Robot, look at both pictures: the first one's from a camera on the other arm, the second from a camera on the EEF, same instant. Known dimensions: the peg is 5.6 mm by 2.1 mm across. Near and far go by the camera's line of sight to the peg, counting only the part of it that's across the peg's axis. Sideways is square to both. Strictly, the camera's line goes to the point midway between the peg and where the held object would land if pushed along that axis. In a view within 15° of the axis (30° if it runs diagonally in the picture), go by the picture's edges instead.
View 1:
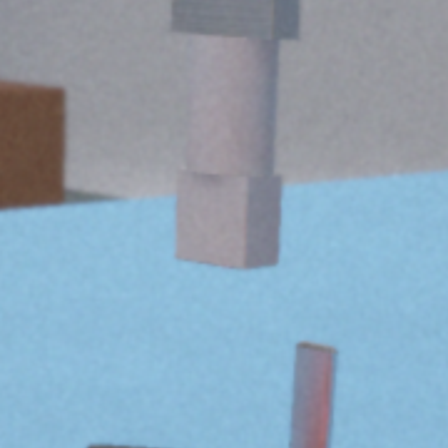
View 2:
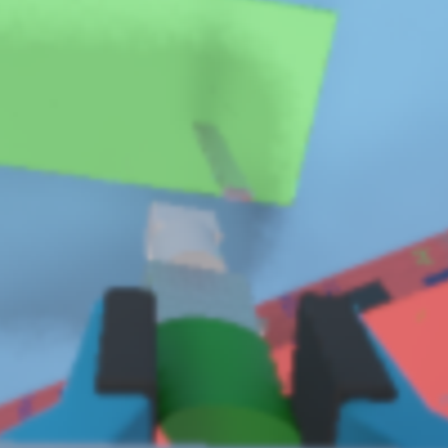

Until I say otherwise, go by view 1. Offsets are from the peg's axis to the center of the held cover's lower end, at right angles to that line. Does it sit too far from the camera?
Yes.
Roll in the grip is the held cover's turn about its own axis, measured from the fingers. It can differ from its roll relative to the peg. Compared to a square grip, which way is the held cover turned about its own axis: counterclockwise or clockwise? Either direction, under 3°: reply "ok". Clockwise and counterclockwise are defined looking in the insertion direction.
Clockwise
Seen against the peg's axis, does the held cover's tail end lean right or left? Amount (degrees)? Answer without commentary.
Left, 1°
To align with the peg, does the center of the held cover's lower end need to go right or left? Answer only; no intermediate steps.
Right
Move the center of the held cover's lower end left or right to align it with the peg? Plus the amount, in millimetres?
Right, 10.9 mm
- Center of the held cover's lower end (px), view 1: (226,262)
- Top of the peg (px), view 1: (316,344)
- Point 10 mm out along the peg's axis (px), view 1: (322,257)
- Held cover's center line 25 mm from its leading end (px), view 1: (234,35)
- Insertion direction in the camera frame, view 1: [-0.07, 0.94, 0.34]
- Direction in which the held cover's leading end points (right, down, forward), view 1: [-0.05, 0.94, 0.33]
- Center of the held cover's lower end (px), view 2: (179,227)
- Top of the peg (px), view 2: (238,194)
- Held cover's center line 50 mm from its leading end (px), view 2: (212,362)
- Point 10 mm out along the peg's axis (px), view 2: (247,213)
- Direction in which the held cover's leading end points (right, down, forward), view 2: [-0.05, -0.50, 0.86]
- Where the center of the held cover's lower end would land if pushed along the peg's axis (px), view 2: (174,211)
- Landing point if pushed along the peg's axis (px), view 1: (223,334)
